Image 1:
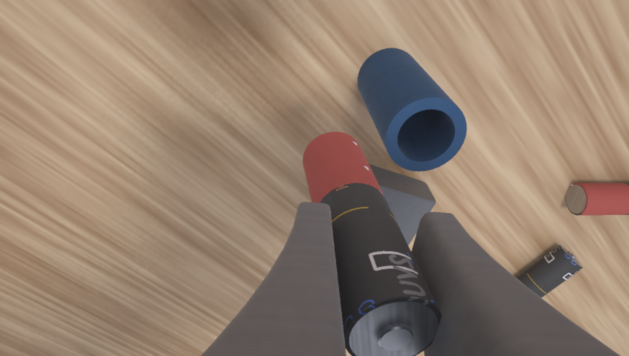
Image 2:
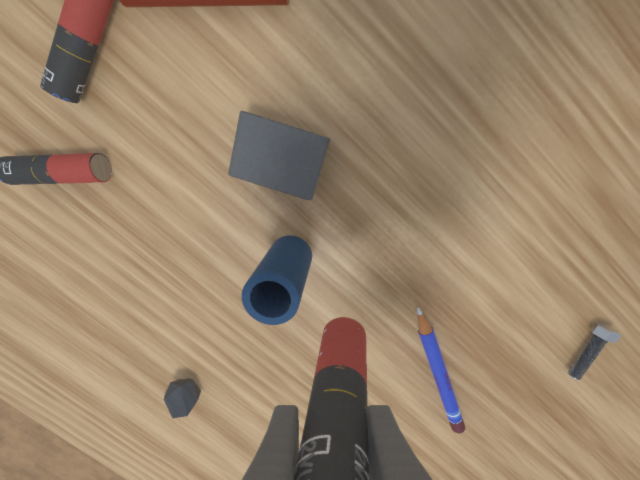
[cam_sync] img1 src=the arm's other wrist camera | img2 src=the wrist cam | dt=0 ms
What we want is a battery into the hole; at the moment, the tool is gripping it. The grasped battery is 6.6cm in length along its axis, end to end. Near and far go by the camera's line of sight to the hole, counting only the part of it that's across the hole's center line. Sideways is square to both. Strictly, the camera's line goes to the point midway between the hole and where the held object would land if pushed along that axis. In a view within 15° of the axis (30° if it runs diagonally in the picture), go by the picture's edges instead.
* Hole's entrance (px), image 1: (426, 136)
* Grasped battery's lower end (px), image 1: (332, 158)
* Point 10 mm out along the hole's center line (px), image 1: (434, 149)
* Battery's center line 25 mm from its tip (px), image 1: (348, 205)
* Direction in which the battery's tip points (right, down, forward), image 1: [-0.14, -0.52, 0.84]
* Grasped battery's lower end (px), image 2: (344, 335)
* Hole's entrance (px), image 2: (270, 299)
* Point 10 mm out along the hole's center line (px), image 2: (265, 310)
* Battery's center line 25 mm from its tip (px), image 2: (340, 379)
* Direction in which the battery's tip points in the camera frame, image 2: [0.13, -0.32, 0.94]
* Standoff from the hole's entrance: 23 mm
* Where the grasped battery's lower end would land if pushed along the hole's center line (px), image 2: (344, 306)
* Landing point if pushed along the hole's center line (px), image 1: (324, 125)

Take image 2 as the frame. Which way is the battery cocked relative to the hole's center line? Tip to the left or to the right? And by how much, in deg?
3° right

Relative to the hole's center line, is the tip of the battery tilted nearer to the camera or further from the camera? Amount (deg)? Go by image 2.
1° nearer

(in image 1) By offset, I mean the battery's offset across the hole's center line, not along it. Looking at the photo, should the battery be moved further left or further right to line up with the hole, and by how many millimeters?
Further right, 31 mm

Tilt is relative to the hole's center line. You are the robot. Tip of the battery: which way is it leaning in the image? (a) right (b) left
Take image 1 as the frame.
b

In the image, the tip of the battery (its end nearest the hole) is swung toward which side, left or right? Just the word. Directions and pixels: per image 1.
left
